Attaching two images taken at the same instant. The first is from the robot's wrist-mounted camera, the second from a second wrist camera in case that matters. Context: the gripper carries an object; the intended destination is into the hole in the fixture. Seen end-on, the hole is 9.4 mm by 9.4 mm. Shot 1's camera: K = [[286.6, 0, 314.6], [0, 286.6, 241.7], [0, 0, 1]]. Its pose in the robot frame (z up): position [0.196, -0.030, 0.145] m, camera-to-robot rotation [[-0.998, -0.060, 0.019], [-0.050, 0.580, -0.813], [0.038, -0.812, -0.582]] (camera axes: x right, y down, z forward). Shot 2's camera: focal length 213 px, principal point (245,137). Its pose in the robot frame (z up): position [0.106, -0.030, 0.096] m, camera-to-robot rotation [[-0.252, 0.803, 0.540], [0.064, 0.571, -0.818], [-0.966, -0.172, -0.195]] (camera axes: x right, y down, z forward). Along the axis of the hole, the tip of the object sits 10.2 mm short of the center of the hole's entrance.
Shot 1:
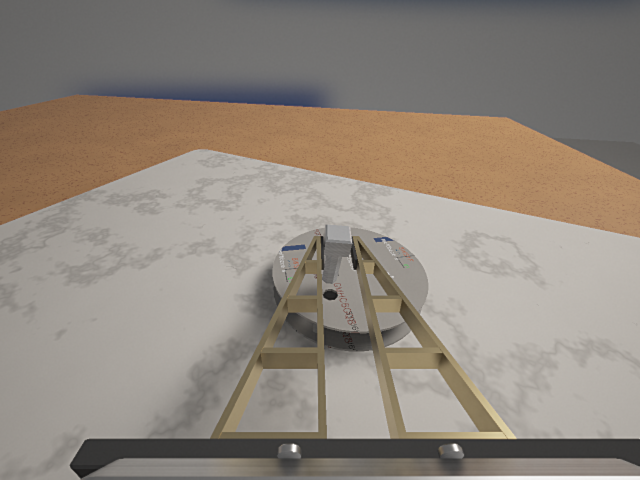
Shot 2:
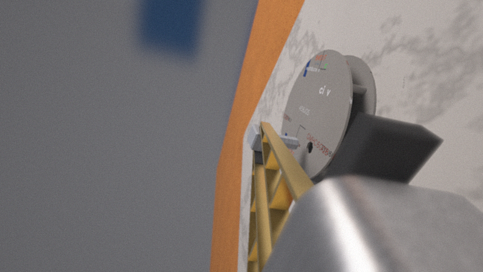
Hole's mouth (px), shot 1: (330,294)
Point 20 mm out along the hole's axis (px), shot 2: (285,143)
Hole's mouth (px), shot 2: (309,147)
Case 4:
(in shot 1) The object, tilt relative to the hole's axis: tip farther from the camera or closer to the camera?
Farther
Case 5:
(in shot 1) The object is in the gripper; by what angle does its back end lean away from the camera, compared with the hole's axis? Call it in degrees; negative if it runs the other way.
-7
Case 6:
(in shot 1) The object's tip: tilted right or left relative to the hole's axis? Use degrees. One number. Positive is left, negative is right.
5
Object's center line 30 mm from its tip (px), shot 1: (336,242)
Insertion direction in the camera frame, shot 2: [0.97, 0.17, 0.20]
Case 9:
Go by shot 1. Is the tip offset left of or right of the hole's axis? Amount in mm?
Left, 1.7 mm
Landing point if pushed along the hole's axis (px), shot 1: (327,289)
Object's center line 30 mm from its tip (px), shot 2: (260,138)
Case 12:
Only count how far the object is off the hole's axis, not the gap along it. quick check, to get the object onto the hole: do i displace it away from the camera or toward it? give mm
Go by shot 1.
toward the camera, 4.0 mm
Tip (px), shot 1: (329,277)
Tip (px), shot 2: (295,143)
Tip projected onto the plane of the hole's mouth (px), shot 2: (307,146)
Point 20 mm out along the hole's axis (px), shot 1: (332,270)
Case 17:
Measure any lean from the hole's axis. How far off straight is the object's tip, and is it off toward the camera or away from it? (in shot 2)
9°, away from the camera
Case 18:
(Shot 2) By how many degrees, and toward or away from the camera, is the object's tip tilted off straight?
9 degrees, away from the camera.
